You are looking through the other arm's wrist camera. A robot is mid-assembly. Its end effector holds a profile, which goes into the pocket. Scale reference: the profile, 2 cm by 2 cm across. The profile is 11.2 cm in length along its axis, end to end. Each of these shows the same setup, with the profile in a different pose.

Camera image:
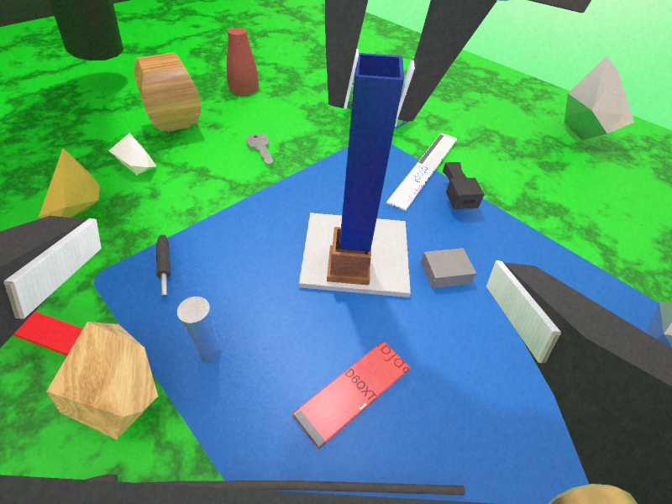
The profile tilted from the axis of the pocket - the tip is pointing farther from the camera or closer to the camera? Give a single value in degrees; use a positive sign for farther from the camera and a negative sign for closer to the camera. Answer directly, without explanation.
4

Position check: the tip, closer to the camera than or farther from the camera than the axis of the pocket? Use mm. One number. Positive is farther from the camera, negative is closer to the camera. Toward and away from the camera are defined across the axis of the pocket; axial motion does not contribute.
0.7

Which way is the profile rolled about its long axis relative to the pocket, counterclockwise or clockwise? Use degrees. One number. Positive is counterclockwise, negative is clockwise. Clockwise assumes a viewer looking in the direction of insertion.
0

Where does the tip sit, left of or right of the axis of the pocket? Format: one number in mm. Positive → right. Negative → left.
1.9

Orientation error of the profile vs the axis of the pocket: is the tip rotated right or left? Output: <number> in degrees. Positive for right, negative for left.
0

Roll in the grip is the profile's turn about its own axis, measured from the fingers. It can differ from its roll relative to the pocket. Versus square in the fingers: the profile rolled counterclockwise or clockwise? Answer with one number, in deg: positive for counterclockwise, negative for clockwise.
0

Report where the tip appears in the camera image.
[355, 238]

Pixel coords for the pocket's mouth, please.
[352, 241]

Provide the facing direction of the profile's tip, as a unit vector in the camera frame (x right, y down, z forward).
[-0.04, 0.60, 0.80]

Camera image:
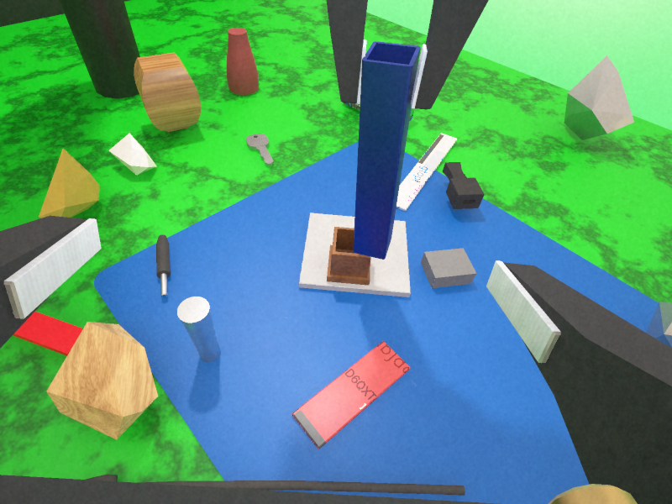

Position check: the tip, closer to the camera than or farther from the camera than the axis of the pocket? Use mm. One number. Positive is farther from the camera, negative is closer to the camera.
-8.1

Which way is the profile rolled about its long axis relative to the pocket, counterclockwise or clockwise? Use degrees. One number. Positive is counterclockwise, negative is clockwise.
-14

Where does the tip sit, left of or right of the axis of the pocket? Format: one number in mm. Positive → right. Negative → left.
13.1

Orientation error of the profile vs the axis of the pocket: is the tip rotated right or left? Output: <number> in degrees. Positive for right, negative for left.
4

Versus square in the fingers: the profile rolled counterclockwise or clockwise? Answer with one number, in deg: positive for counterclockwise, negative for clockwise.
-14

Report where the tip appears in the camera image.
[372, 244]

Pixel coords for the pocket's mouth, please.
[352, 241]

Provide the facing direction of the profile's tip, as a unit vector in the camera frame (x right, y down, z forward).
[0.01, 0.65, 0.76]

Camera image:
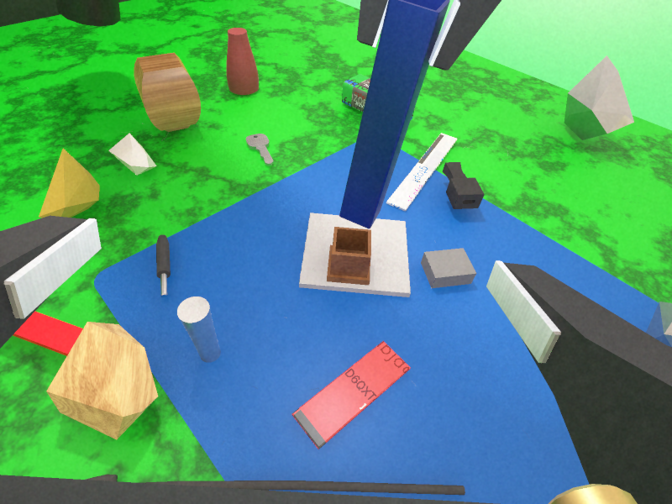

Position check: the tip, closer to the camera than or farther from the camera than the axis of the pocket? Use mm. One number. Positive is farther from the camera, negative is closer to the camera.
-0.4

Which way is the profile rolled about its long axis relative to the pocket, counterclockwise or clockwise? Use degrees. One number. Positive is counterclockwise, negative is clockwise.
-20

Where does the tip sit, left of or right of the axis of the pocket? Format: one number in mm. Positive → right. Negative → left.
2.5

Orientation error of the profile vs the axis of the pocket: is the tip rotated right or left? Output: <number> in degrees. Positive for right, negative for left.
-6

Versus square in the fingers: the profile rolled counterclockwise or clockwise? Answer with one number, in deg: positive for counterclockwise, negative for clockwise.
-19

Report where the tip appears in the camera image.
[360, 212]

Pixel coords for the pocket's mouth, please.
[352, 241]

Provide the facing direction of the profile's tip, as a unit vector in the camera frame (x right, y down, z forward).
[-0.15, 0.64, 0.75]

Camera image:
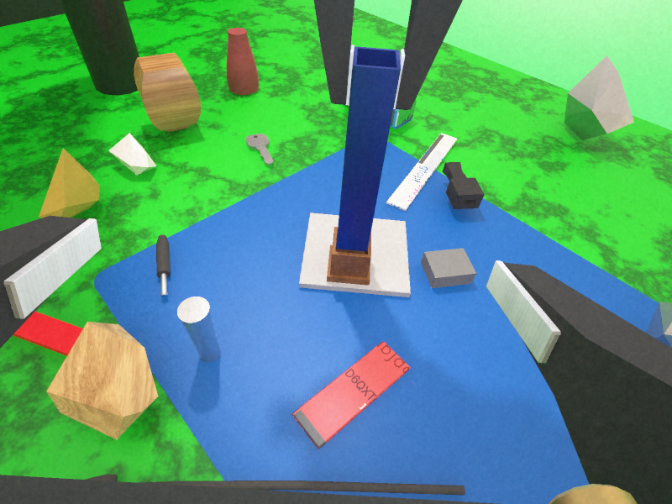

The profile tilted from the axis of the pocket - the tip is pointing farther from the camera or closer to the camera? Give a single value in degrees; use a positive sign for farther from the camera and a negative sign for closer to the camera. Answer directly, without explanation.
0

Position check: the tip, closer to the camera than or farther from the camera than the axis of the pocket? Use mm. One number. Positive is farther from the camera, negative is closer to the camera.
0.0

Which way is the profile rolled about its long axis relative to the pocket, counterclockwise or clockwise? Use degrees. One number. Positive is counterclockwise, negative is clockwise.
0

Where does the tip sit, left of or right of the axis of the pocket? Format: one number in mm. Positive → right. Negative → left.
0.0

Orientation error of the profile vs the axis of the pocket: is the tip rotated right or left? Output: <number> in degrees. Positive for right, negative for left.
0

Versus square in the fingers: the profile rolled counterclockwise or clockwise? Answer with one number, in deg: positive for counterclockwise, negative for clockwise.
0

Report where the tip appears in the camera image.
[352, 238]

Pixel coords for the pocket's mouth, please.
[352, 241]

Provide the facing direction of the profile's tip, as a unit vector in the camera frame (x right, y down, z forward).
[-0.05, 0.65, 0.76]

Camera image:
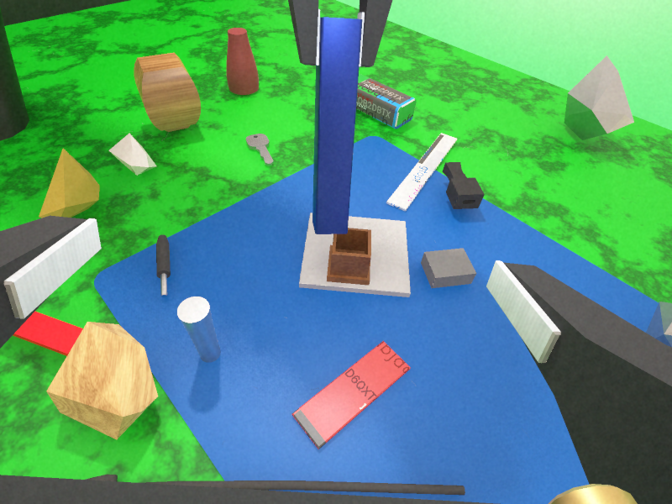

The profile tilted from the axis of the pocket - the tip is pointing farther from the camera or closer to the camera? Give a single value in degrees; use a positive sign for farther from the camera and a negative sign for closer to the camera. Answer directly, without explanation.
-20

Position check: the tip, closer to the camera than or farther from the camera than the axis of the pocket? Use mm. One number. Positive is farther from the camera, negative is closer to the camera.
0.6

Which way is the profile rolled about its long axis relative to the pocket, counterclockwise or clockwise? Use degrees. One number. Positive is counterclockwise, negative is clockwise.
11

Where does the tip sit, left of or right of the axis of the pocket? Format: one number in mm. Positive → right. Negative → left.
-15.3

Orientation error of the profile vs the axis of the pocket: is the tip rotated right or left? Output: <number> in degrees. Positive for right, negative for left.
2

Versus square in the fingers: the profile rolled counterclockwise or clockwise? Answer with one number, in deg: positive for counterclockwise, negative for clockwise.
-8

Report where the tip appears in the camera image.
[329, 227]

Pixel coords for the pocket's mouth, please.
[352, 241]

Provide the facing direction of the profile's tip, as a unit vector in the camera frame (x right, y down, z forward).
[-0.04, 0.87, 0.49]

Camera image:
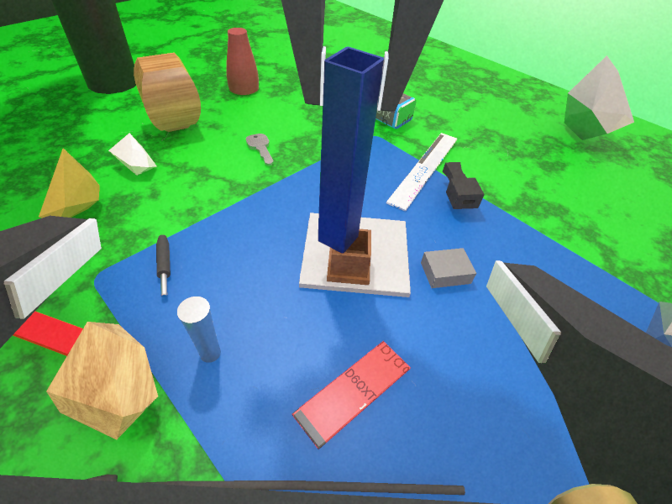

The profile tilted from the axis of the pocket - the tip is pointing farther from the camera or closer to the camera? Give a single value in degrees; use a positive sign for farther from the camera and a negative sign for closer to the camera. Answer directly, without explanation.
0

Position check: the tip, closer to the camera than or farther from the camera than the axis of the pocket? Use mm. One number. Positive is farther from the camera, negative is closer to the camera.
1.3

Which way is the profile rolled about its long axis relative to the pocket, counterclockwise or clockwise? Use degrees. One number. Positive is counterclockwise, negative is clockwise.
-29

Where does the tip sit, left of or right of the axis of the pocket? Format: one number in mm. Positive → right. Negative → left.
-9.3

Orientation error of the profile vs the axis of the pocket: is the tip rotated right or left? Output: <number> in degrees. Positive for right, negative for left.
0

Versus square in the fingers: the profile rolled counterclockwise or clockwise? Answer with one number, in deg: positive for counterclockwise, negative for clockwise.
-29

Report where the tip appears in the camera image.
[338, 238]

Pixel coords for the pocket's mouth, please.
[352, 241]

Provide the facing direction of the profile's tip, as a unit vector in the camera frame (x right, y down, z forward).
[-0.05, 0.65, 0.76]

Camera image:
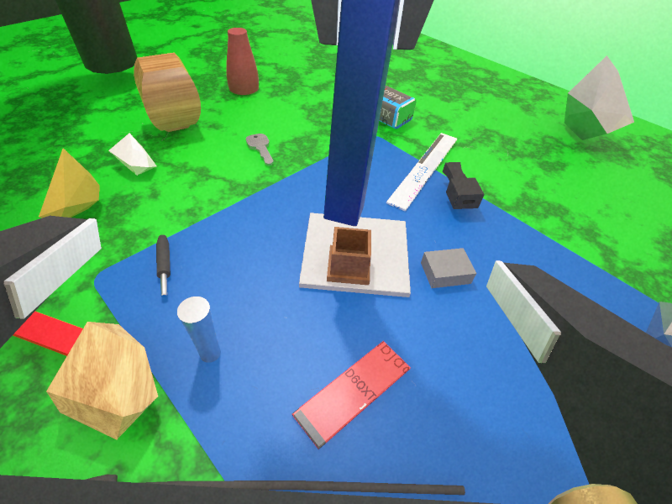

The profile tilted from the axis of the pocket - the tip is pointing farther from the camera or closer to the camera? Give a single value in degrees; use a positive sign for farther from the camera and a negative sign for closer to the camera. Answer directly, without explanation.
-2

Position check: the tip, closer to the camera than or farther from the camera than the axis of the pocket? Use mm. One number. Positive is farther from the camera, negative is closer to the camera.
-4.6

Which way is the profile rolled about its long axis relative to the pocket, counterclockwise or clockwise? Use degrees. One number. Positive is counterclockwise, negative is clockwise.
-12

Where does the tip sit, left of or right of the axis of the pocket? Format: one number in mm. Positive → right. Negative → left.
-7.1

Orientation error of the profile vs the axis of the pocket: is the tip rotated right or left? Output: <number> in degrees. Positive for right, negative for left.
-1

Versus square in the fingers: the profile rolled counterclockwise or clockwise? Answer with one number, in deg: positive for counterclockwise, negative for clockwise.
-12

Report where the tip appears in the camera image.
[343, 211]

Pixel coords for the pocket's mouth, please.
[352, 241]

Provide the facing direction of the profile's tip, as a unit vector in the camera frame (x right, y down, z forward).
[-0.07, 0.67, 0.74]

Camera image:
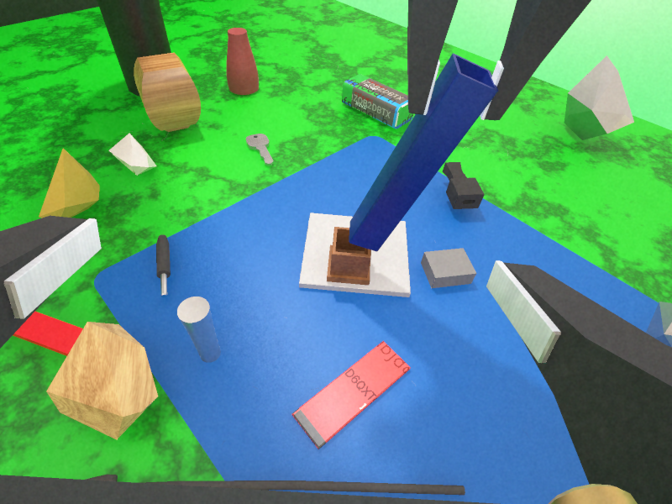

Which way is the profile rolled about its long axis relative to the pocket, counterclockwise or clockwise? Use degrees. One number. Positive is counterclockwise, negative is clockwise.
1

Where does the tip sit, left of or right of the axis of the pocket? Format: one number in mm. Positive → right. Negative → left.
6.9

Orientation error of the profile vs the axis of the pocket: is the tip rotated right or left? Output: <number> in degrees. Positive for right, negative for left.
-19

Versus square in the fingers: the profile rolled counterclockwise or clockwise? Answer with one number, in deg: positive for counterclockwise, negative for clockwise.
0

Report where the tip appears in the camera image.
[363, 235]

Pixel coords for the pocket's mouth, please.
[352, 241]

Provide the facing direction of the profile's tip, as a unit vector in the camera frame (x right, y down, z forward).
[-0.36, 0.58, 0.73]
